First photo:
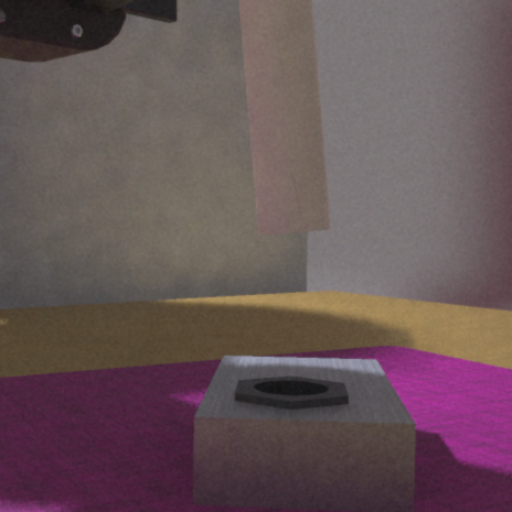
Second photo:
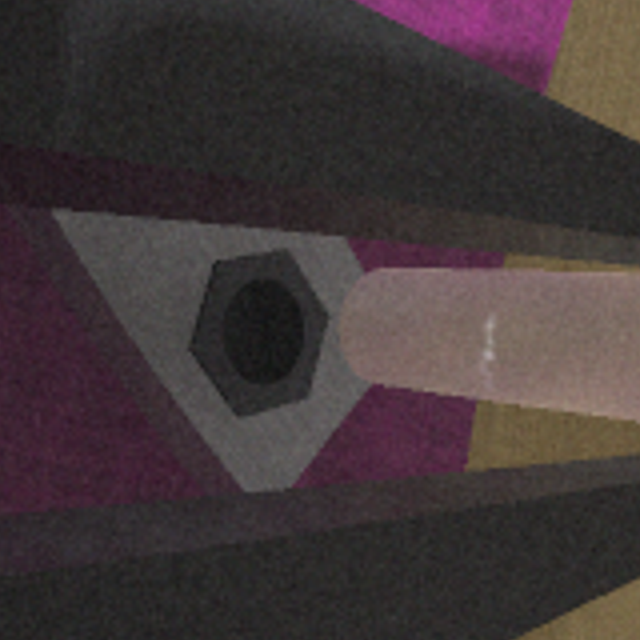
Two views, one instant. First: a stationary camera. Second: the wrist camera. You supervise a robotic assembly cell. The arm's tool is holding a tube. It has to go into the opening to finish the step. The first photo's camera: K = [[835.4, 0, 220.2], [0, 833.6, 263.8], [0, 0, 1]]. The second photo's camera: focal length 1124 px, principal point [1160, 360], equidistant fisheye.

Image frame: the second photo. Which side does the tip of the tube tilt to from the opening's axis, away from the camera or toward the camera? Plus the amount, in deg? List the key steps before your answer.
If it were straight, the tube would be seen about 37° from end-on
It's seen about 33° from end-on
Its rear end leans 37 - 33 = 4° toward the camera, so its tip points away from the camera
Answer: away, 4 degrees

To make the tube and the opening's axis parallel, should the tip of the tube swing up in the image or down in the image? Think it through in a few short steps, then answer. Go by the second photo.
Tip at [385, 326]
50 mm back along its center line: [559, 340]
If it were straight, that would be at [577, 320]
The difference has a component of 19.3 px down in the image
At about 6.65 px/mm, that's 19.3 / 6.65 = 2.9 mm
Its rear end leans asin(2.9 / 50) = 3° that way, so its tip points up in the image
Answer: down
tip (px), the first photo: [294, 232]
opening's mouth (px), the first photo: [291, 387]
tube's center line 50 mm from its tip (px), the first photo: [280, 56]
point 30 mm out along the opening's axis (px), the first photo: [293, 283]
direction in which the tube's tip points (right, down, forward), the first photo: [0.09, 1.00, 0.04]
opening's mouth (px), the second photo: [264, 331]
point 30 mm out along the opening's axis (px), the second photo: [340, 329]
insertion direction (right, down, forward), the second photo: [-0.97, 0.00, 0.23]
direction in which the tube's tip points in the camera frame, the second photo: [-0.95, -0.06, 0.30]
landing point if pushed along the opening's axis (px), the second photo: [264, 330]
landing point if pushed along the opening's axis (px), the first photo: [291, 387]
